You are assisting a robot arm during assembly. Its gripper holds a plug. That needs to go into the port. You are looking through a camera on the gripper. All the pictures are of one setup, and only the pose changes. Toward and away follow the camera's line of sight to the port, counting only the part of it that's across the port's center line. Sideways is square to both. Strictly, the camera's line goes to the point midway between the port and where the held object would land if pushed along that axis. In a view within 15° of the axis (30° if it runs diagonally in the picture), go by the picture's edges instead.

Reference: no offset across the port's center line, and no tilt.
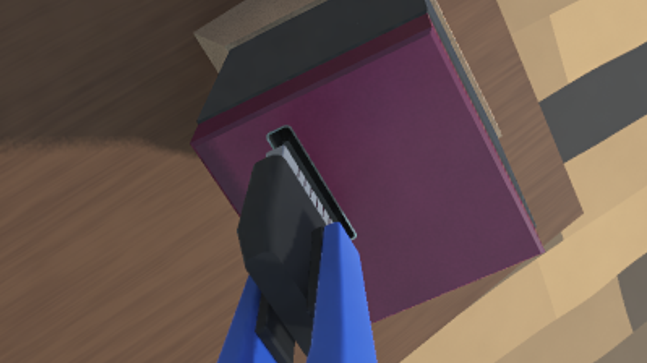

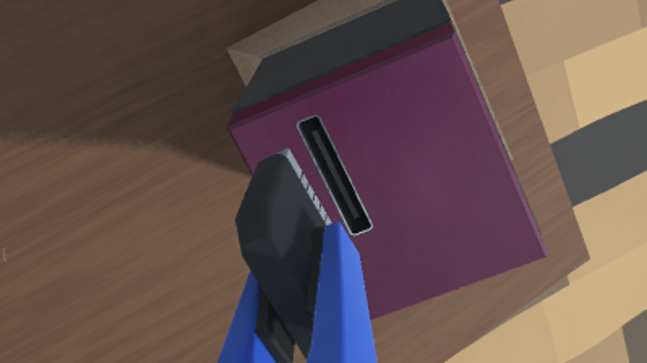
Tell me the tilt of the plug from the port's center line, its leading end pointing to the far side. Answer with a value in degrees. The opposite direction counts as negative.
0
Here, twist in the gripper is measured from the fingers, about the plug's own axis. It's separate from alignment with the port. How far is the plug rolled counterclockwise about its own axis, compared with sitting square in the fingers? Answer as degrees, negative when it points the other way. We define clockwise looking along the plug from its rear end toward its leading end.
0
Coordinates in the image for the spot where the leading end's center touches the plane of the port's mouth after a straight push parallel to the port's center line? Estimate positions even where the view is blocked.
(321, 172)
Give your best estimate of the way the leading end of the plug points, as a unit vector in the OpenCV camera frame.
[0.04, -0.27, 0.96]

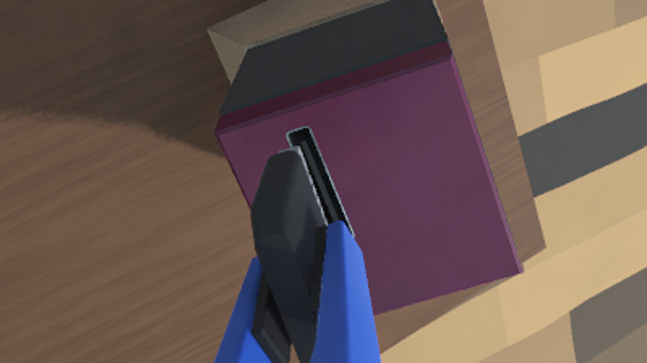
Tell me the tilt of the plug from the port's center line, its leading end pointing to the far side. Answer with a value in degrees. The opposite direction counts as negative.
4
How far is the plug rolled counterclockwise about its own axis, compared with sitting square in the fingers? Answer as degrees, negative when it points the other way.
-10
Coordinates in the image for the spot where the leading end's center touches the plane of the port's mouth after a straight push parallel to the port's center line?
(317, 170)
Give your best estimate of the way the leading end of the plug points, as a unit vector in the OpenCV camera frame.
[0.02, -0.26, 0.96]

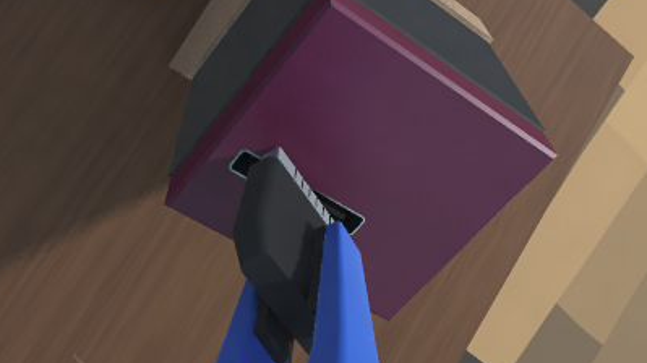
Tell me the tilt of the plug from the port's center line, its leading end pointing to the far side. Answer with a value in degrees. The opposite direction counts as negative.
5
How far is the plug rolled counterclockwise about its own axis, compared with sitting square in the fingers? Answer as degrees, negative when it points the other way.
4
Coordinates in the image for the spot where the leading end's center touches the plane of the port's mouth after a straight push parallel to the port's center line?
(310, 199)
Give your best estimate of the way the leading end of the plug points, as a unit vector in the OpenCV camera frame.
[0.00, -0.35, 0.94]

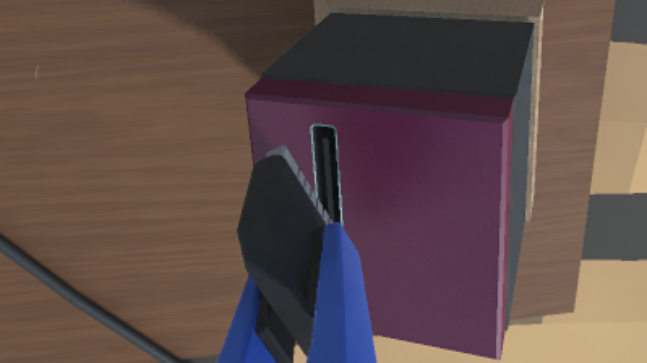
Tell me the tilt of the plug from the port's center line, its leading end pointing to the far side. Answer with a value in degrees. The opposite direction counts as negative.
10
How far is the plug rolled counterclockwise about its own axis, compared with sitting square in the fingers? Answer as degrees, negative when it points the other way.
0
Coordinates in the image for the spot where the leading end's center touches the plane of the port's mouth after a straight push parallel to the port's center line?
(327, 180)
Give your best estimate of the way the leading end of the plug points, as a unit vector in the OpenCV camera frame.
[0.00, -0.35, 0.94]

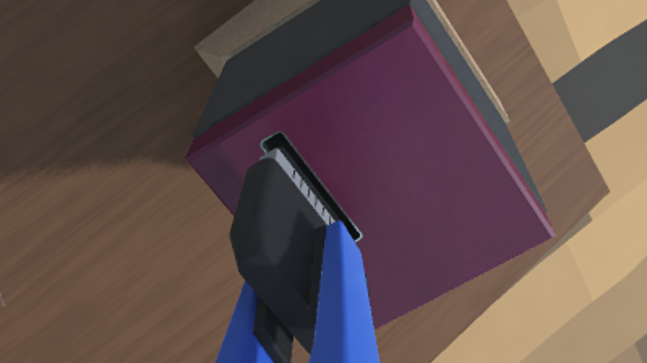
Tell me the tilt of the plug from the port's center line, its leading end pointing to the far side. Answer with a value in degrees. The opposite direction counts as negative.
0
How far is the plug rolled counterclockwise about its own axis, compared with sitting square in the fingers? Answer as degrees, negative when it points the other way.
6
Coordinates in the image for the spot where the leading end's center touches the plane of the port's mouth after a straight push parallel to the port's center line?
(312, 191)
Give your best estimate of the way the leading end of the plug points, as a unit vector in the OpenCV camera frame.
[0.00, -0.35, 0.94]

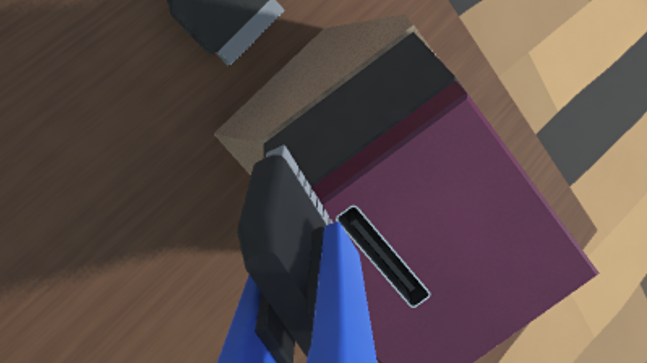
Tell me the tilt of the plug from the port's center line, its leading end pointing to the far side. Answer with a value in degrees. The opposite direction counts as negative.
-4
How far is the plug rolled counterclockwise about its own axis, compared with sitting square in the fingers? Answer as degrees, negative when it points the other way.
0
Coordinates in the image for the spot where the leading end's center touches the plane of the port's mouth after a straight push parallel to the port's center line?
(307, 180)
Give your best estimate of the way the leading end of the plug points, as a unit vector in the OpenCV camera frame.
[0.00, -0.35, 0.94]

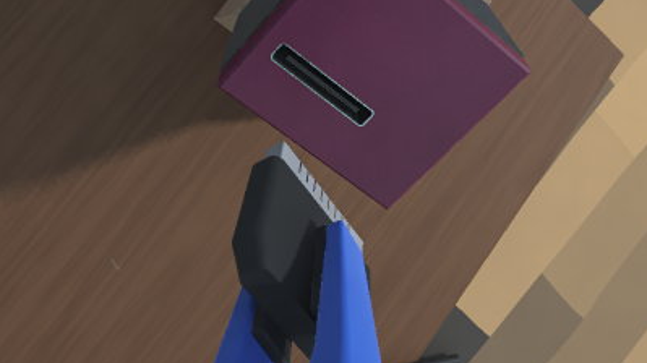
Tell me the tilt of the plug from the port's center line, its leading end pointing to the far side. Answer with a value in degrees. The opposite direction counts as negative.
-5
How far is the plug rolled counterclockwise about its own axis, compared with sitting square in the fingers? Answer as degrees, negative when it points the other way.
4
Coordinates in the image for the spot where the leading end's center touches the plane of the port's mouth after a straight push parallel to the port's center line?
(318, 102)
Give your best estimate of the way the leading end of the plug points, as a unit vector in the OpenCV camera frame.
[0.04, -0.46, 0.89]
